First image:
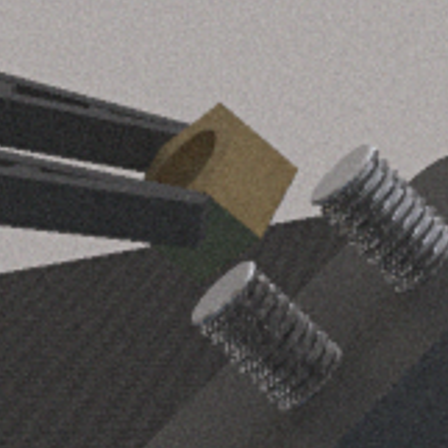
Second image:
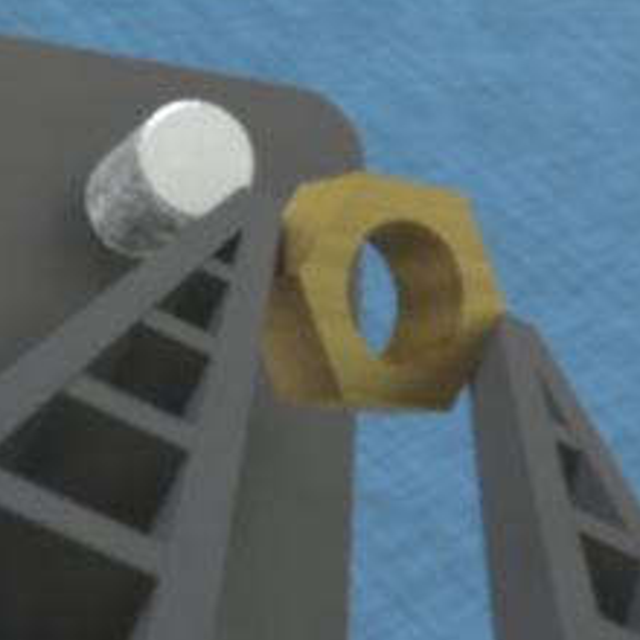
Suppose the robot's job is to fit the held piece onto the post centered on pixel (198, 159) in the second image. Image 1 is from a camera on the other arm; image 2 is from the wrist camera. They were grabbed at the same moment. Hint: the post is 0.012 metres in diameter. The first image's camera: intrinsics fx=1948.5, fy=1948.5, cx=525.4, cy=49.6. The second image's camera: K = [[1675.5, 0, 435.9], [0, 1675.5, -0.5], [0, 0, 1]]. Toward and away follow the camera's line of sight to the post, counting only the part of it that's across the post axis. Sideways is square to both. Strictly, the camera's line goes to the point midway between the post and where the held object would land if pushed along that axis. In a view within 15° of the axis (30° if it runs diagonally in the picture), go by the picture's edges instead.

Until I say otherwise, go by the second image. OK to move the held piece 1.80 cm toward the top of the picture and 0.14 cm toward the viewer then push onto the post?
Not yet. Tilt the held piece's back end 10° toward the top of the picture and 6° toward the viewer, pivoting on its leading end. Then make that move, and guide it straight on.
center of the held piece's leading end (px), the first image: (238, 215)
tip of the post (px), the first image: (339, 172)
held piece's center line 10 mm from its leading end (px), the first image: (182, 169)
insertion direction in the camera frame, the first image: [0.66, 0.71, 0.25]
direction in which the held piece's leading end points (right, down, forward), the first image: [0.65, 0.62, 0.43]
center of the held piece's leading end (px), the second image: (340, 300)
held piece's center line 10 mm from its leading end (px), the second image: (405, 292)
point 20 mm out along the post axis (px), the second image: (277, 100)
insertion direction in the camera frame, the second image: [-0.45, 0.33, 0.83]
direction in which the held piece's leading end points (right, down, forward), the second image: [-0.60, 0.21, 0.77]
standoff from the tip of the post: 0.83 cm
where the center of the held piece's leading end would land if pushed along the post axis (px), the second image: (304, 316)
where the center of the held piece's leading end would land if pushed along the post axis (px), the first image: (282, 258)

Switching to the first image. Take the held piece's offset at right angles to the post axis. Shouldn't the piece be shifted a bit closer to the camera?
No

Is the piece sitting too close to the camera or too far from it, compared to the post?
Too close

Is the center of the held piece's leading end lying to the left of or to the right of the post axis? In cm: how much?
left, 1.35 cm

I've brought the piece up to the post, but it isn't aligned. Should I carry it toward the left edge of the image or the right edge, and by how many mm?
The right edge, 13.5 mm
